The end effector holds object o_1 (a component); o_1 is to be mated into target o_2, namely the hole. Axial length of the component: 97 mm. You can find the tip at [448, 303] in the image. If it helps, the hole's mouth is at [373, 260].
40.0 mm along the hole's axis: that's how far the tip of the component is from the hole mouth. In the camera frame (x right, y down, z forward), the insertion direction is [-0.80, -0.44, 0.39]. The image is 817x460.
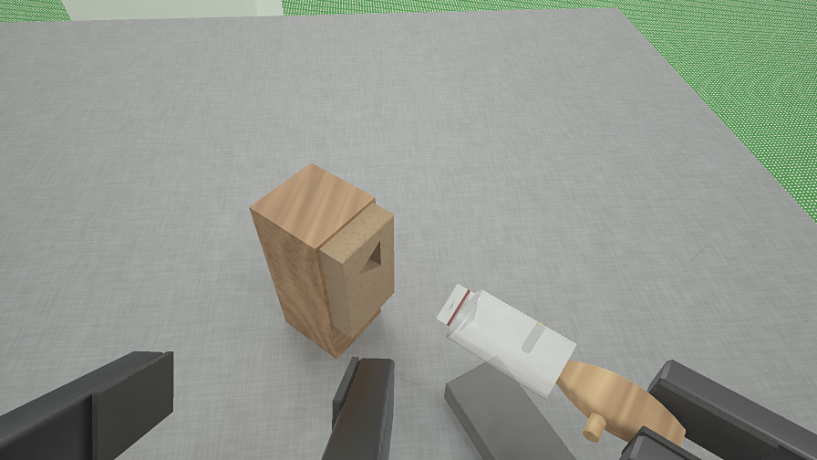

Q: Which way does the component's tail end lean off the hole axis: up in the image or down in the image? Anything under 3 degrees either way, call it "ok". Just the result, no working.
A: ok
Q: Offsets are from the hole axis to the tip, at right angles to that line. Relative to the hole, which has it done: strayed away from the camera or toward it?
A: away
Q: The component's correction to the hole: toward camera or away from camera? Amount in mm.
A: Toward camera, 2.7 mm.
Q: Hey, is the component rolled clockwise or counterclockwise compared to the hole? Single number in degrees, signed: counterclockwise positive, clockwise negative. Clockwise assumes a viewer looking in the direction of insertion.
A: -3.5
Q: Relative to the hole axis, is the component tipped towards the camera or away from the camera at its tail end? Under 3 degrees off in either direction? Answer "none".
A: none
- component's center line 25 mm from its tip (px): [499, 333]
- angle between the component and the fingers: 1.7 degrees
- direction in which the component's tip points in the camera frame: [-0.80, -0.44, 0.39]
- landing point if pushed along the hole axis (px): [376, 259]
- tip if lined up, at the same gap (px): [446, 304]
